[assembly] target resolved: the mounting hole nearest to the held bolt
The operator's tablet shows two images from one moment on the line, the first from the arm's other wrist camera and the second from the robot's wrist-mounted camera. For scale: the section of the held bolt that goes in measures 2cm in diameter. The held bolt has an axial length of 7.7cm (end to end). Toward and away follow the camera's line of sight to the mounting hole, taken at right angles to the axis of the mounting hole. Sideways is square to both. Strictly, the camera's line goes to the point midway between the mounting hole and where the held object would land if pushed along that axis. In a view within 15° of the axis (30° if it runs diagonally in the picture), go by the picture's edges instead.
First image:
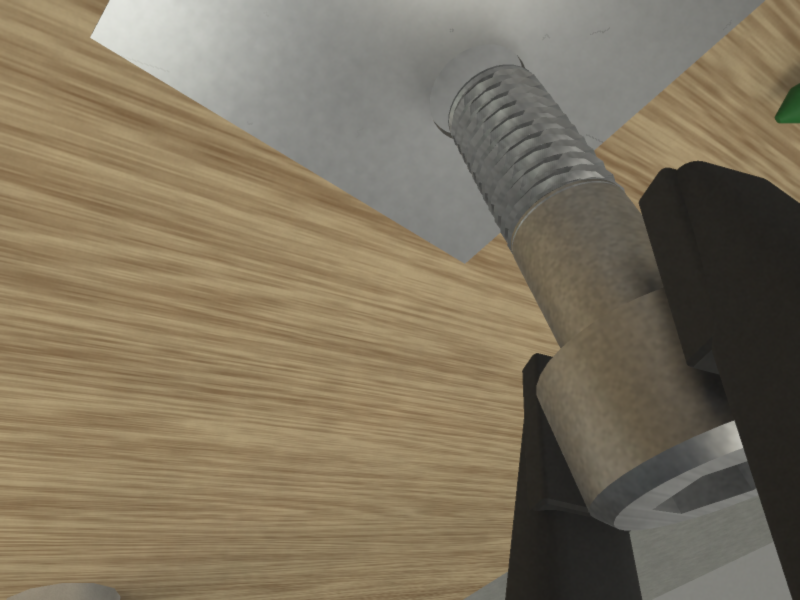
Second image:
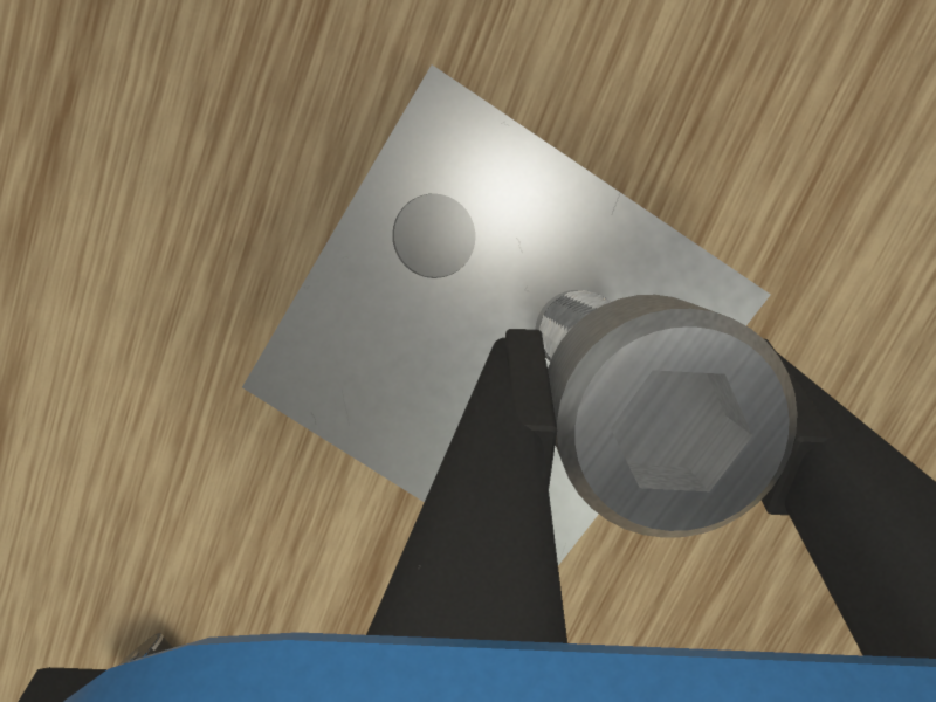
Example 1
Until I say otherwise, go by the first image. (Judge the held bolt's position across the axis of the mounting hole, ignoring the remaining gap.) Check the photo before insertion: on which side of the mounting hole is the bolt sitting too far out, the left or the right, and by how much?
The right, 1 mm
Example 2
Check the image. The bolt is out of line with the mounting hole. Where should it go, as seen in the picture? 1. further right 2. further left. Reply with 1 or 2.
2
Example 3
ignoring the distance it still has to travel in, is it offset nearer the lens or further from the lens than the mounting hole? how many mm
further from the lens, 1 mm
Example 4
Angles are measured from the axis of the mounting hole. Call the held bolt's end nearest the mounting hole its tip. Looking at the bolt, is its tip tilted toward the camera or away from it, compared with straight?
toward
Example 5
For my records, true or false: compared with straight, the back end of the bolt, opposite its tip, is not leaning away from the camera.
False
